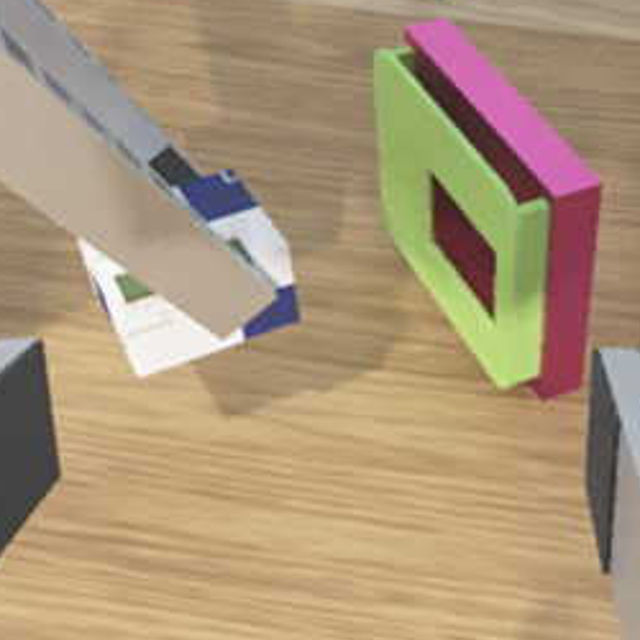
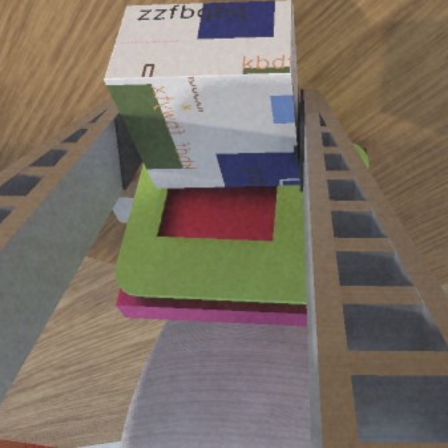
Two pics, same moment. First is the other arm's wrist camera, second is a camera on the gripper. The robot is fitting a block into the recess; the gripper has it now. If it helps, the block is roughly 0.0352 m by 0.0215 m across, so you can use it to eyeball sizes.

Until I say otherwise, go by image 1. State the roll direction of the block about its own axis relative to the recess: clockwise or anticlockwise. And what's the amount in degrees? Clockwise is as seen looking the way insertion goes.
anticlockwise, 3 degrees
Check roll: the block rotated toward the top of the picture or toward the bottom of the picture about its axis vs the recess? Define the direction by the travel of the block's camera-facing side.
up
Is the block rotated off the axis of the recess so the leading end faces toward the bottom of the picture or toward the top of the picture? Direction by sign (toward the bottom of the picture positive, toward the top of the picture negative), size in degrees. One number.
-2
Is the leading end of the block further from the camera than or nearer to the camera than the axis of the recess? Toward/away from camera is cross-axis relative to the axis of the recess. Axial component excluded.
further
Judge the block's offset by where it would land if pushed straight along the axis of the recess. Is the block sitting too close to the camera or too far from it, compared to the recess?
Too far
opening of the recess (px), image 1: (457, 247)
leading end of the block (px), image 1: (266, 243)
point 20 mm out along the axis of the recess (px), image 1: (383, 270)
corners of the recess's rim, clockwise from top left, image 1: (424, 167), (493, 253), (491, 329), (427, 243)
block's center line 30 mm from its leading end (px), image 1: (142, 283)
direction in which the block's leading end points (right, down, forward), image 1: [0.88, -0.35, 0.33]
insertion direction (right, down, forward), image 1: [0.89, -0.32, 0.31]
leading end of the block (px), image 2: (231, 151)
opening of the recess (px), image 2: (219, 204)
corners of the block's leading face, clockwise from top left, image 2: (169, 120), (300, 116), (300, 185), (155, 188)
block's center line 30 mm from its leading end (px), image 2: (210, 68)
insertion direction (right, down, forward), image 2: [0.01, 0.61, 0.79]
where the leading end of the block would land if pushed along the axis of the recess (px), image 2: (246, 232)
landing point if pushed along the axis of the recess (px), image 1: (439, 193)
